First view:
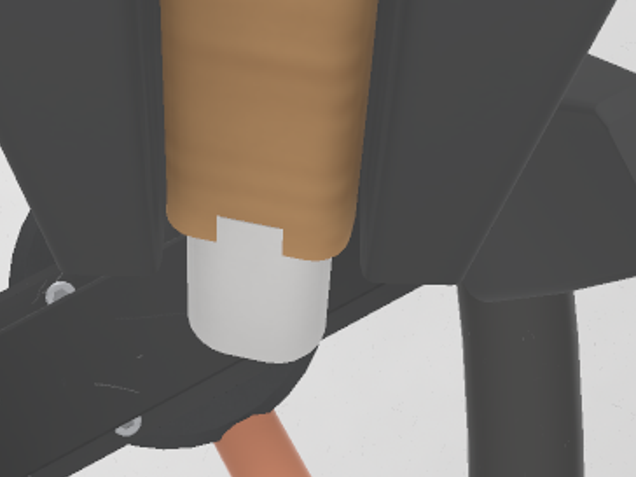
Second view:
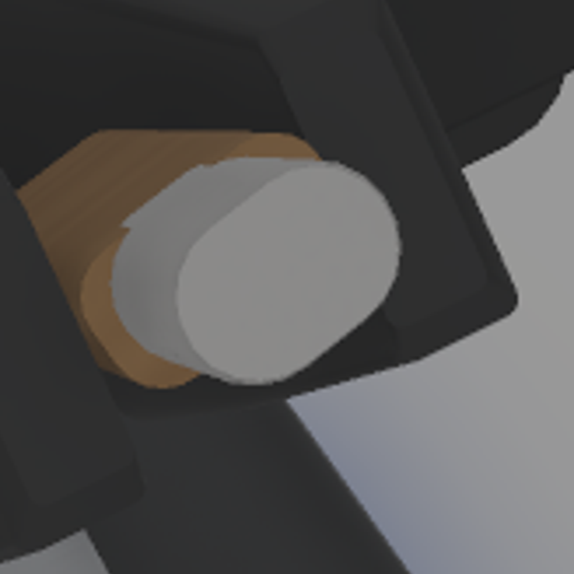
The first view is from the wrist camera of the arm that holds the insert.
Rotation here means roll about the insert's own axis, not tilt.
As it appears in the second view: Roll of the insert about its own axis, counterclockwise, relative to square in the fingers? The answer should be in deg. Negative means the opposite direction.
12
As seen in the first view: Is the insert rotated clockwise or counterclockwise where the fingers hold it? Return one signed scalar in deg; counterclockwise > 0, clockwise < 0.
-12
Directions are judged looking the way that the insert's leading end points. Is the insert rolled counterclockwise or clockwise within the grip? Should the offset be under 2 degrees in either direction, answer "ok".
clockwise
